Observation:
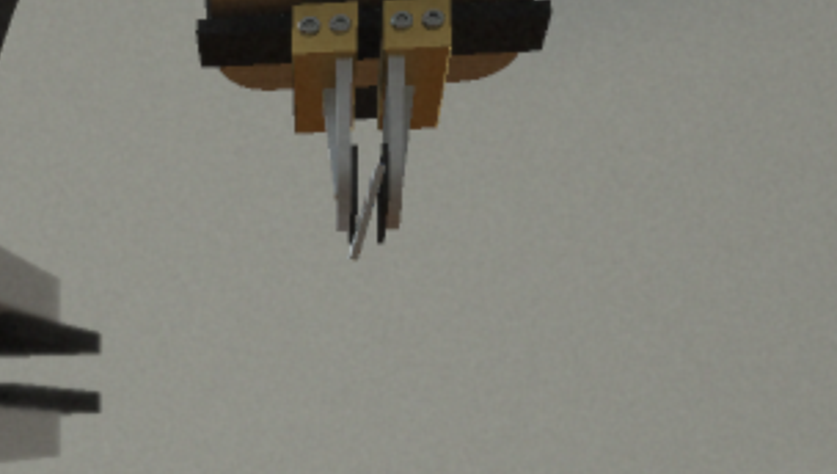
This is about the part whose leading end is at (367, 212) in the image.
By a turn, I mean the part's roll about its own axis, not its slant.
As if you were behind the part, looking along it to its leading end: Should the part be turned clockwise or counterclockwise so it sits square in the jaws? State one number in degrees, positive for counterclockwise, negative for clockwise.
-15
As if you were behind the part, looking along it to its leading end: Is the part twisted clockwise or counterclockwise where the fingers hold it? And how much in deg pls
15 degrees counterclockwise
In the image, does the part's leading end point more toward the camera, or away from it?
toward
